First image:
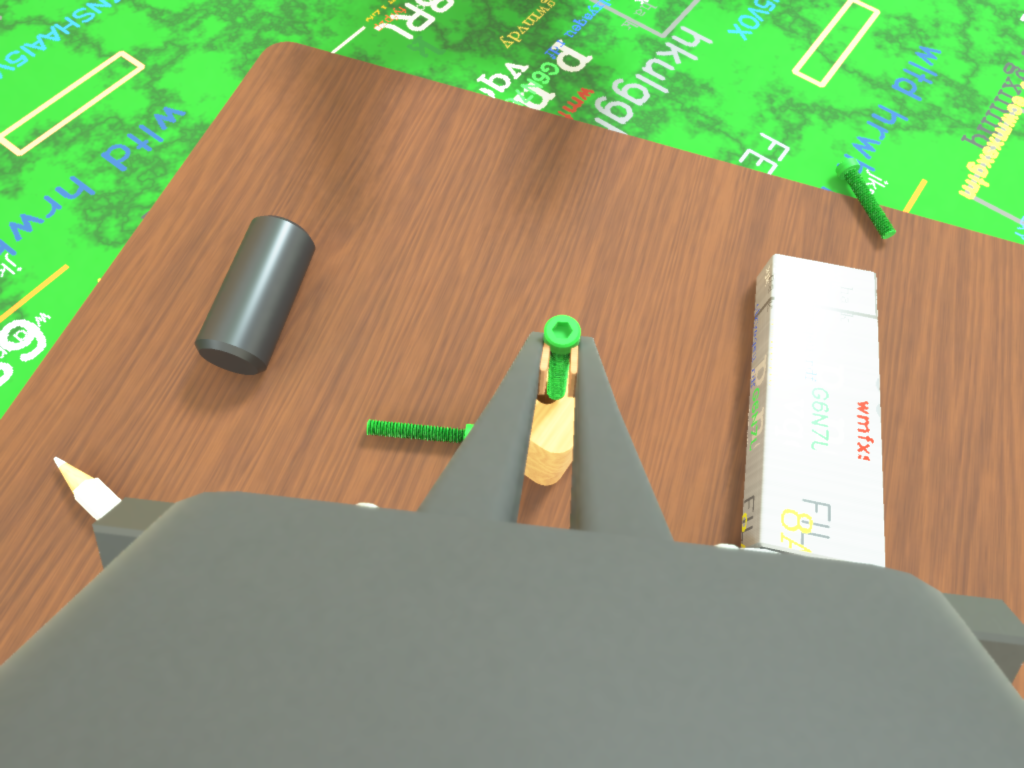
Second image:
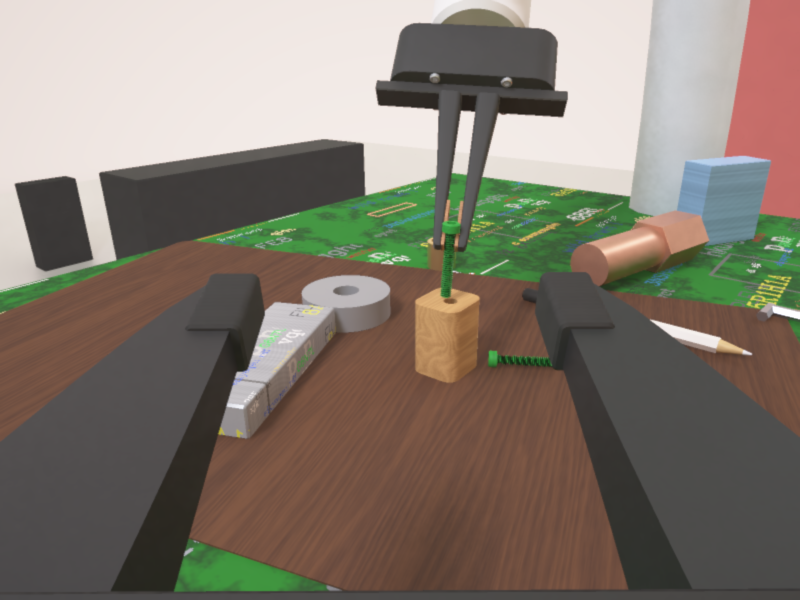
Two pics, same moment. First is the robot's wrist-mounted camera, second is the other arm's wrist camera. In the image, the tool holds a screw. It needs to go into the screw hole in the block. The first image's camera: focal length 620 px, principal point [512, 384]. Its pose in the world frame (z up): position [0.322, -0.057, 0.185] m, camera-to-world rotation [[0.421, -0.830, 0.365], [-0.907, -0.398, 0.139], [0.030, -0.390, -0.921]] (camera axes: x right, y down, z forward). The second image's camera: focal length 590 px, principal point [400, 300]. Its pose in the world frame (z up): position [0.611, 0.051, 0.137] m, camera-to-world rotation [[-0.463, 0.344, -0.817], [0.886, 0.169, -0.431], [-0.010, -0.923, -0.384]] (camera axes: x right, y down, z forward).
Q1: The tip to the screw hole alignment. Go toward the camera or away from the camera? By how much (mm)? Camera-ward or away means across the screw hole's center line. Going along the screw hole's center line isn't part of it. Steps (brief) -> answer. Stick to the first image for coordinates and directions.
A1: The first image: tip at [556, 391], screw hole at [546, 392]
The second image: tip at [445, 295], screw hole at [450, 301]
Let g be the gap along the axis, d the offset away from the first image's camera, and s the offset to the right in the first image
s ≈ 2.4 mm
In the first image it looks 0.8 mm out along the axis: 0.39 g + 0.92 d - 0.02 s = 0.8
In the second image it looks 2.3 mm out along the axis: 0.92 g - 0.38 d + 0.07 s = 2.3
Solving: g = 2.3 mm, d = -0.1 mm
Final answer: away, 0.1 mm
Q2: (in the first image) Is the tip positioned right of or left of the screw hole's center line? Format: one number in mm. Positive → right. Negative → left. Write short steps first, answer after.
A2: Tip at [556, 391], screw hole at [546, 392]
Gap along the axis ≈ 2.3 mm
Pushed straight in, it lands at [555, 395]
Its miss has a component of 9.1 px right
Scale that way ≈ 3.8 px/mm
Offset = 9.1 / 3.8 = 2.4 mm
Final answer: 2.4
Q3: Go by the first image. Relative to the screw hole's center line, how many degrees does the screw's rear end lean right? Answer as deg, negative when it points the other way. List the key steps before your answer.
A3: Tip at [556, 391]
30 mm back along its center line: [561, 338]
If it were straight, that would be at [569, 339]
The difference has a component of 8.0 px left
At about 4.65 px/mm, that's 8.0 / 4.65 = 1.7 mm
Its rear end leans asin(1.7 / 30) = 3° that way, so its tip points right
Final answer: -3
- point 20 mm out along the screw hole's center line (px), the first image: [553, 360]
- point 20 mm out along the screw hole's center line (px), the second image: [451, 258]
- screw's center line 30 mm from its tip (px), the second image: [450, 231]
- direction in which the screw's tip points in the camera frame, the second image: [-0.05, 0.92, 0.39]
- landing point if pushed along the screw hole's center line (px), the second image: [445, 300]
